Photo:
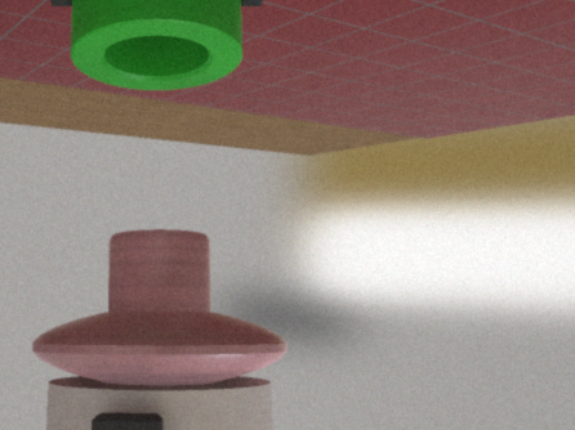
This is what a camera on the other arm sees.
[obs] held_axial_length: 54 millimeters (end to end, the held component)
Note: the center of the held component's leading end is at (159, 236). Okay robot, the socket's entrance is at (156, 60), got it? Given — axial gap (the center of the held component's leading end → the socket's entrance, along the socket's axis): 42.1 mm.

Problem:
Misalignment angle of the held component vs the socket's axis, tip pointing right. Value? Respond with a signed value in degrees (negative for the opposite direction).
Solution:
0
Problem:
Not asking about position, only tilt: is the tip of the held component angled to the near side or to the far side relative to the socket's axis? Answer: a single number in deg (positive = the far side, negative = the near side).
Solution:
0
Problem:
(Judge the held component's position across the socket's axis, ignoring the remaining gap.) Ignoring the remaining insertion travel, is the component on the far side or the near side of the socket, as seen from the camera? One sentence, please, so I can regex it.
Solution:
It is on the near side.
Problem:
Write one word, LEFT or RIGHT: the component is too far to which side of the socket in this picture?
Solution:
RIGHT
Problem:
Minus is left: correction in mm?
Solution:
-0.6 mm
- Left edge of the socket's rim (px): (104, 60)
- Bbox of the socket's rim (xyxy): [104, 37, 208, 79]
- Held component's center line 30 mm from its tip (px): (159, 383)
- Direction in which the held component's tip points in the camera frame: [0.00, -0.97, 0.24]
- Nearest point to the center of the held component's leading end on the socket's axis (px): (156, 238)
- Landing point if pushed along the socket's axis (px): (159, 53)
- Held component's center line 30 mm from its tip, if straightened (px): (159, 383)
